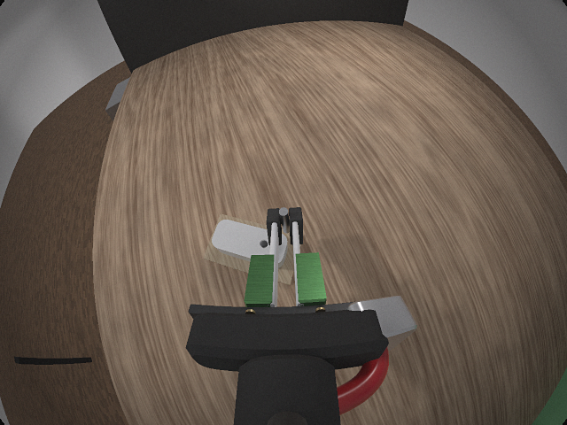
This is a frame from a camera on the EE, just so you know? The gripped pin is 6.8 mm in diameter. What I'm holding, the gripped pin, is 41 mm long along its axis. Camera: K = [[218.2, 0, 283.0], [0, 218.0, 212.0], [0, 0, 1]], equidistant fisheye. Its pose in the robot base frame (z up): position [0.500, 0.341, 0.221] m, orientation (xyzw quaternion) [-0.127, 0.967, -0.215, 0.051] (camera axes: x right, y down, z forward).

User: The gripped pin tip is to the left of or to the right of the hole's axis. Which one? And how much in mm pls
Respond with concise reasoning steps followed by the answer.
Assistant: Lower end at [286, 229], hole at [264, 243]
Gap along the axis ≈ 9.3 mm
Pushed straight in, it lands at [286, 233]
Its miss has a component of 24.7 px to the right
Scale that way ≈ 1.05 px/mm
Offset = 24.7 / 1.05 = 23.5 mm
So: 23.5 mm right
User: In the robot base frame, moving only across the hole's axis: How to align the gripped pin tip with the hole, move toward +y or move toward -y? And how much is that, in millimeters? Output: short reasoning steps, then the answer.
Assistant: Move to the right ≈ -23.5 mm, along [-0.87, -0.49, 0.00]
Move away from the viewer ≈ -5.0 mm, along [0.49, -0.87, 0.00]
y: -23.5 × -0.49 + -5.0 × -0.87 = 15.9 mm
So: 15.9 mm +y
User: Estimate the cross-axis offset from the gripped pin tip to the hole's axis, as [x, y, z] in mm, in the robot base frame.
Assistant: [18.1, 15.8, 0.0]
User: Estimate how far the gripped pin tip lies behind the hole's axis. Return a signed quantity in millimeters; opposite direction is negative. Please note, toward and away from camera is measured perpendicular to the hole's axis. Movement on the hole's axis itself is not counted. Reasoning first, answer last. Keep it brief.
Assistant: Lower end at [286, 229], hole at [264, 243]
Gap along the axis ≈ 9.3 mm
Pushed straight in, it lands at [286, 233]
Its miss has a component of 4.9 px away from the viewer
Scale that way ≈ 0.99 px/mm
Offset = 4.9 / 0.99 = 4.9 mm
So: 4.9
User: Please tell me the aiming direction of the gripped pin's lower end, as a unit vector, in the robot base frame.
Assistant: [-0.02, -0.03, -1.00]
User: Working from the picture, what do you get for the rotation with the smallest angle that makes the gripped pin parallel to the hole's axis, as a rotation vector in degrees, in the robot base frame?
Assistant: [2, -1, 0]
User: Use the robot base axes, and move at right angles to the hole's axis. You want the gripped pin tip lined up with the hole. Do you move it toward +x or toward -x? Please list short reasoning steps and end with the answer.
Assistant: Move to the right ≈ -23.5 mm, along [-0.87, -0.49, 0.00]
Move away from the viewer ≈ -5.0 mm, along [0.49, -0.87, 0.00]
x: -23.5 × -0.87 + -5.0 × 0.49 = 18.0 mm
So: +x
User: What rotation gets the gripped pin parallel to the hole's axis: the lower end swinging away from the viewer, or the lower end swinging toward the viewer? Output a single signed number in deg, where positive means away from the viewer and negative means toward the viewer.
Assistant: -1
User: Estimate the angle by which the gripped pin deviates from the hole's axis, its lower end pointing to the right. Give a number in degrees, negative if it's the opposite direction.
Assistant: 2
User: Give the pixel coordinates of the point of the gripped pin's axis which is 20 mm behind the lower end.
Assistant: [285, 221]
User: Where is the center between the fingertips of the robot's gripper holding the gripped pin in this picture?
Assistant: [285, 220]
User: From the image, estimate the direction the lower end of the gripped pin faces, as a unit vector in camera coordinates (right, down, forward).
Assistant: [0.07, 0.40, 0.91]
